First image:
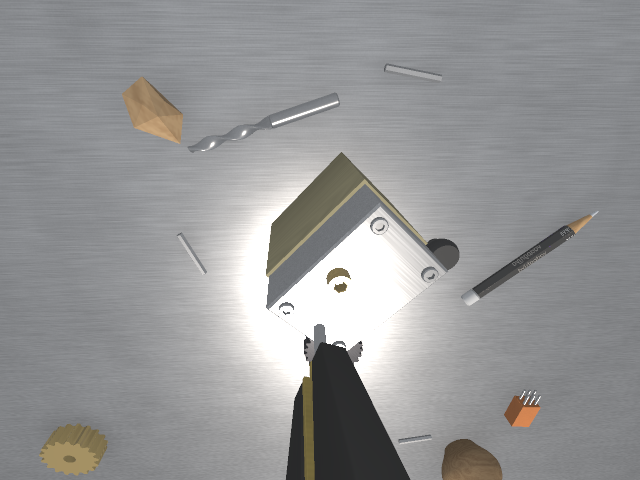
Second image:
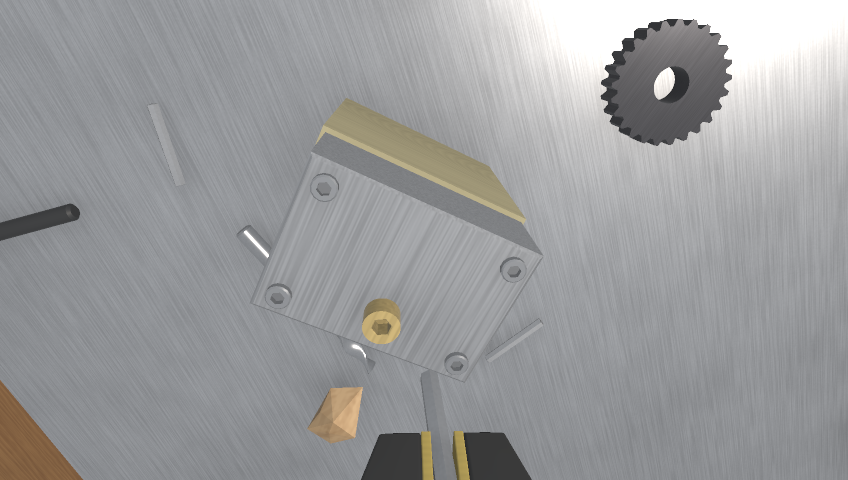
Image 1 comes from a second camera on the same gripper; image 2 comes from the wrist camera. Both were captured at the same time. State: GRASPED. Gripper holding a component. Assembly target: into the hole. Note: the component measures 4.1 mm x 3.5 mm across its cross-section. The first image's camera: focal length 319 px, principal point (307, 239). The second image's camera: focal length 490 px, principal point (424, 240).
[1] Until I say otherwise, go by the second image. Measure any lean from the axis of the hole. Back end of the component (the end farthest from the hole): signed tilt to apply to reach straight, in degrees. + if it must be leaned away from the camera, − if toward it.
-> -2°

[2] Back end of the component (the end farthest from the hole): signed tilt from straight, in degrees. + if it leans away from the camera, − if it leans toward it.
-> 2°

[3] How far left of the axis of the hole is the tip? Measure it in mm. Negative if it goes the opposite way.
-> -10

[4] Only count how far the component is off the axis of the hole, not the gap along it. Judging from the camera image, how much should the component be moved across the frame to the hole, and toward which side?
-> 10 mm toward the left

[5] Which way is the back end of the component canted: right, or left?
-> It's canted right.

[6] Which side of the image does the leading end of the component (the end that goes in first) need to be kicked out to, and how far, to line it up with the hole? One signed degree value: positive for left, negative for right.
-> -3°

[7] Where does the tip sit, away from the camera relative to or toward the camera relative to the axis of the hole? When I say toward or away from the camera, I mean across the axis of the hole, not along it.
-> away

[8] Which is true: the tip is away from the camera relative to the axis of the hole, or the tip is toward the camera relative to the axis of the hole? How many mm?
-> away, 5 mm
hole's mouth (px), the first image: (340, 287)
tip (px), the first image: (319, 327)
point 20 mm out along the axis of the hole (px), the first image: (351, 326)
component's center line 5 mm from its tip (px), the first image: (320, 338)
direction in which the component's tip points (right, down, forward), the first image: [0.00, -0.46, 0.89]
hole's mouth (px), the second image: (381, 327)
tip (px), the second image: (428, 376)
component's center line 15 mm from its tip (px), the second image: (437, 430)
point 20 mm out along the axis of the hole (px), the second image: (378, 385)
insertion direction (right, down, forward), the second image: [-0.05, -0.38, 0.92]
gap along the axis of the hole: 11 mm
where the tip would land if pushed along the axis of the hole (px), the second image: (426, 346)
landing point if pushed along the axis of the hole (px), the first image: (316, 306)
